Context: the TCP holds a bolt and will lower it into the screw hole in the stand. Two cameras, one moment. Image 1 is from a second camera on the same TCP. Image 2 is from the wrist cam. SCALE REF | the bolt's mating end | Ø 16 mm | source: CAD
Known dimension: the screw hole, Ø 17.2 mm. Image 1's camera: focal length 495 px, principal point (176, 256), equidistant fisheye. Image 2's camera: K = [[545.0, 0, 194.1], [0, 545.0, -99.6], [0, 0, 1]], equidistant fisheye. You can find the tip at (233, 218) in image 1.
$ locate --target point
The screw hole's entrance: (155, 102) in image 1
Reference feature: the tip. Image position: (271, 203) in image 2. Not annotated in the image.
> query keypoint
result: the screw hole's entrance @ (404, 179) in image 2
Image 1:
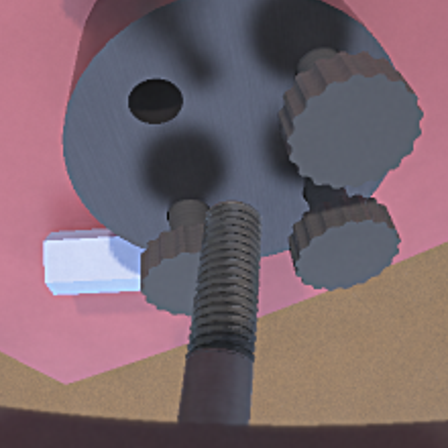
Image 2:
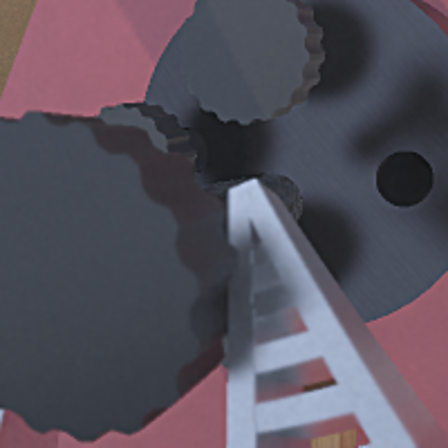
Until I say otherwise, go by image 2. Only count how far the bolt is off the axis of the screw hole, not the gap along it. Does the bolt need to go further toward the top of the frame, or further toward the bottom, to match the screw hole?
Further toward the bottom

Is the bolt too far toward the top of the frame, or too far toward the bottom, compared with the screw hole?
Too far toward the top
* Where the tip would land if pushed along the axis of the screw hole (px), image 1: (216, 133)

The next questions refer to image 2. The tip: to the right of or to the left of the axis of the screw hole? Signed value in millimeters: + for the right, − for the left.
-24

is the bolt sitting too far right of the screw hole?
no
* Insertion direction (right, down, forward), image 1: [-0.06, -0.78, 0.63]
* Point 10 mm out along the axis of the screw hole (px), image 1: (156, 120)

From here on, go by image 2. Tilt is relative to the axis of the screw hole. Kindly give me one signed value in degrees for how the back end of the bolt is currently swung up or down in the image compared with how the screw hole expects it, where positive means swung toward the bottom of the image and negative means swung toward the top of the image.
-7.7°

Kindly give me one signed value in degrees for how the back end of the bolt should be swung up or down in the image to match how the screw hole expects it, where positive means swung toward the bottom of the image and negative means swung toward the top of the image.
+7.7°
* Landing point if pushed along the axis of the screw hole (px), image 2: (327, 171)
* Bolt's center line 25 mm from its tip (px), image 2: (235, 218)
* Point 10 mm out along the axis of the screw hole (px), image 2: (396, 187)
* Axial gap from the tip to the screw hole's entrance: 39 mm
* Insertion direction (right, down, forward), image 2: [0.55, 0.23, 0.80]

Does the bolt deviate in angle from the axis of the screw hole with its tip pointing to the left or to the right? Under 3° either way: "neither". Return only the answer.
Left

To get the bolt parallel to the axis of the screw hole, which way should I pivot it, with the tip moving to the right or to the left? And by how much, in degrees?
8.8° right
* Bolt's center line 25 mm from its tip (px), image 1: (226, 295)
